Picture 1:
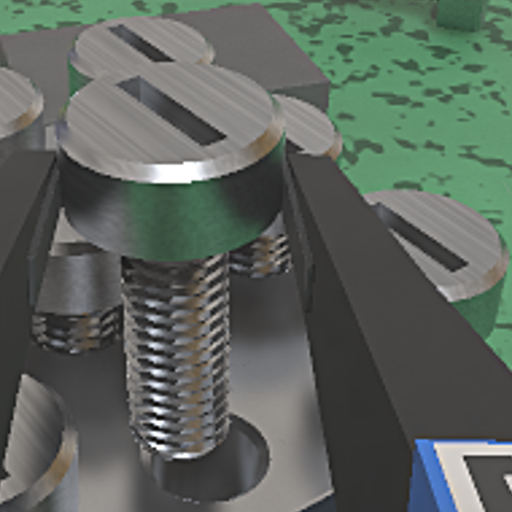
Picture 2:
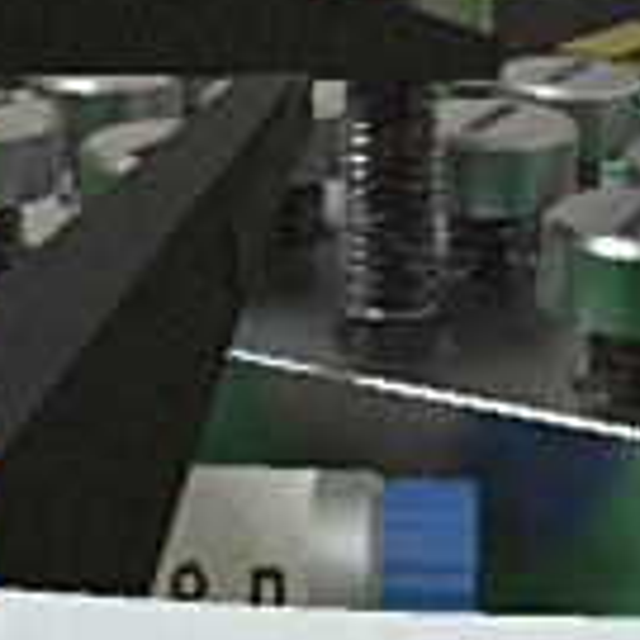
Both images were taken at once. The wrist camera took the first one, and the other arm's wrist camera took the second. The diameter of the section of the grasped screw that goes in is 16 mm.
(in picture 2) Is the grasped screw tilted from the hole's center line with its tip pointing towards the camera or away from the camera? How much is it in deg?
2° towards

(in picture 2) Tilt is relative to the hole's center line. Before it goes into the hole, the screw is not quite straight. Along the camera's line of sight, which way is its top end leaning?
Away from the camera

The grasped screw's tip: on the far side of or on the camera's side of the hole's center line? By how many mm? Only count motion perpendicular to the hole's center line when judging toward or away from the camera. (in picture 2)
4.7 mm to the far side

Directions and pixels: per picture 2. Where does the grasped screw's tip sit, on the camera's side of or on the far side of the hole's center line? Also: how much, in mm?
4.7 mm to the far side

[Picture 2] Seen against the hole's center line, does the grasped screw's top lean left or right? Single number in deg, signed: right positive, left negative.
-1

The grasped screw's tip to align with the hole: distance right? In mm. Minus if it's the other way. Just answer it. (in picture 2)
0.2

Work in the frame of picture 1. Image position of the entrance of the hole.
(205, 453)

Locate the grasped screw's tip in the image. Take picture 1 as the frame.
(179, 426)

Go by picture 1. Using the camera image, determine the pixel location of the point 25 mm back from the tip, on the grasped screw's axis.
(175, 302)

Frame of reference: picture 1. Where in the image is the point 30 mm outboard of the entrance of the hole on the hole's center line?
(212, 305)

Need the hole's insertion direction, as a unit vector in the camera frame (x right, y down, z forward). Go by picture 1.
[-0.01, 0.82, 0.57]

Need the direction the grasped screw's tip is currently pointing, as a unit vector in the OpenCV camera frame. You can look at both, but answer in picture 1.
[0.03, 0.82, 0.57]

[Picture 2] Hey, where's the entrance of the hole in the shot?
(390, 337)

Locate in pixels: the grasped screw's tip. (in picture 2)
(390, 305)

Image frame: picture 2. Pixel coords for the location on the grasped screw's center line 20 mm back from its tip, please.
(389, 183)

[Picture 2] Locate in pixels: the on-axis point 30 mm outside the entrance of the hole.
(394, 154)

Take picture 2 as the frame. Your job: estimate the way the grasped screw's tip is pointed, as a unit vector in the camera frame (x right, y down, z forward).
[-0.03, 0.97, 0.24]

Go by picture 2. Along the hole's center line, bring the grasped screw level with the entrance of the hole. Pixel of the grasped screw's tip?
(389, 326)

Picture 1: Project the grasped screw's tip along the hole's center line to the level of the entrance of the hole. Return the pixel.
(179, 443)
